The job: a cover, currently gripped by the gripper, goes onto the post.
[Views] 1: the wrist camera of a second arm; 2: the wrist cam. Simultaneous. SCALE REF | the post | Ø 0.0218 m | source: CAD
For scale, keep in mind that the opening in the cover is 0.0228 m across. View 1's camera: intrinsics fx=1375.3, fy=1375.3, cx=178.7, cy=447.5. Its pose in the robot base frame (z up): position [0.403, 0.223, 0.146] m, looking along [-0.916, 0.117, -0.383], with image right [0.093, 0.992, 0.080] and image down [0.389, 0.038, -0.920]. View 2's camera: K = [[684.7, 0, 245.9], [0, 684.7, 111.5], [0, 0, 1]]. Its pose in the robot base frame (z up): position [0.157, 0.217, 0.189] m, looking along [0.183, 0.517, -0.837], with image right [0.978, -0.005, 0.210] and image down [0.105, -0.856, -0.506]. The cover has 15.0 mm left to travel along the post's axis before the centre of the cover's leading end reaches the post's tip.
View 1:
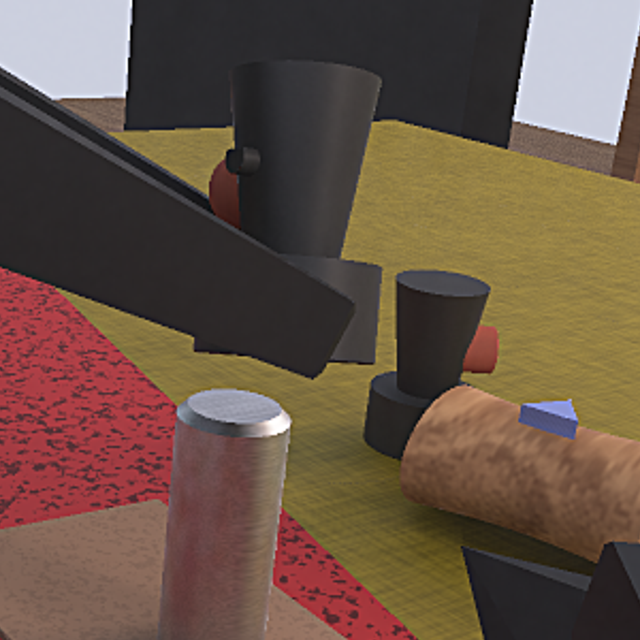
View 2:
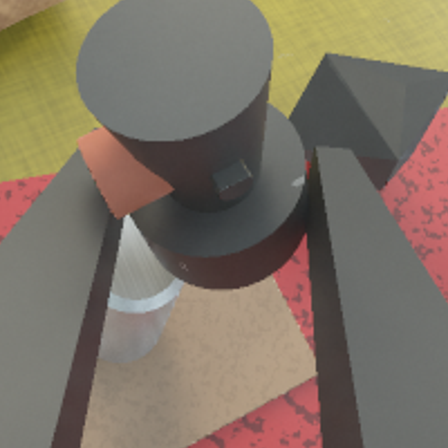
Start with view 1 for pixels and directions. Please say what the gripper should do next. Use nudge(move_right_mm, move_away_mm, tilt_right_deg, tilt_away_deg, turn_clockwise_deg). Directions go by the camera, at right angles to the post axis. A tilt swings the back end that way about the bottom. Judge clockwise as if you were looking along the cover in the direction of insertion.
nudge(-7.8, 14.1, 2, -19, 0)
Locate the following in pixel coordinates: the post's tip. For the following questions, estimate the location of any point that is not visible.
[234, 405]
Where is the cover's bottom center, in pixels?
[283, 358]
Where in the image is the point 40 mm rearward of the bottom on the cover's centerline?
[301, 127]
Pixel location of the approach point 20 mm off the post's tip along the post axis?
[245, 303]
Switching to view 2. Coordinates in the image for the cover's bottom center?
[226, 208]
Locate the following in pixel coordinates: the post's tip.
[137, 255]
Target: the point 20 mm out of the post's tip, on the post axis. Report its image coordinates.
[145, 218]
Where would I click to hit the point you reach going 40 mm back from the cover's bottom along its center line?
[185, 90]
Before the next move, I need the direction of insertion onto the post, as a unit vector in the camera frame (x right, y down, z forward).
[-0.21, 0.51, 0.84]
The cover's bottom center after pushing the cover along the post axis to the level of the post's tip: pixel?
[212, 236]
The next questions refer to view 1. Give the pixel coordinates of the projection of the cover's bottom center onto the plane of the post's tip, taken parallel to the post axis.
[274, 437]
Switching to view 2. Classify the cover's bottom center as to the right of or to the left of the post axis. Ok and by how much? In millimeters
right, 13.2 mm
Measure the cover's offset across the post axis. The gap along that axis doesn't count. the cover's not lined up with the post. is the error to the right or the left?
to the right
